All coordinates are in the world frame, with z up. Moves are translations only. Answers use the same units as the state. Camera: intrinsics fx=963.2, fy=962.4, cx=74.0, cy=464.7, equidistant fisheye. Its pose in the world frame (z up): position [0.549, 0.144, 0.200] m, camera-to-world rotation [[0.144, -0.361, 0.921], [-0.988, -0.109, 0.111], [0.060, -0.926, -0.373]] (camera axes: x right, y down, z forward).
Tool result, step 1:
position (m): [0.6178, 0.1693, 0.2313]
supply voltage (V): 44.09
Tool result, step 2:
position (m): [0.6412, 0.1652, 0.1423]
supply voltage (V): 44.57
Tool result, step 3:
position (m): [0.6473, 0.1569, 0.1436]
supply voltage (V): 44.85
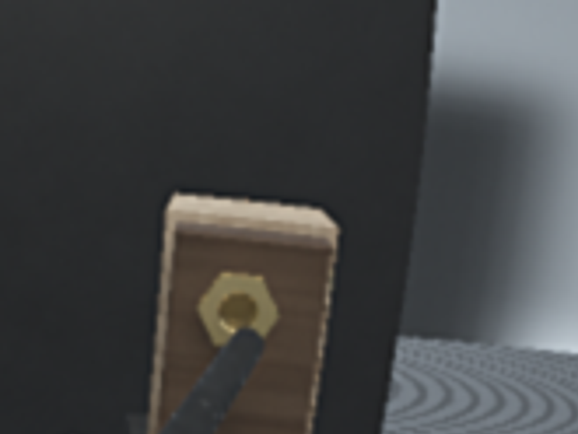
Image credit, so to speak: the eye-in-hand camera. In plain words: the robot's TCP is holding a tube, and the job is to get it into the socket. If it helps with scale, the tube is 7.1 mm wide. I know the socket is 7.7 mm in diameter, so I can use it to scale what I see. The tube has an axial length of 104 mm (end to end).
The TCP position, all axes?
[0.6473, 0.1569, 0.1436]
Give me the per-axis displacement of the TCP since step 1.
[0.0295, -0.0124, -0.0877]
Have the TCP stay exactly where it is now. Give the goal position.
[0.6473, 0.1569, 0.1436]
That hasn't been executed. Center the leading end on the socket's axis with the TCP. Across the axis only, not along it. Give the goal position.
[0.6473, 0.1590, 0.1480]
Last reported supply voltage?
44.85 V
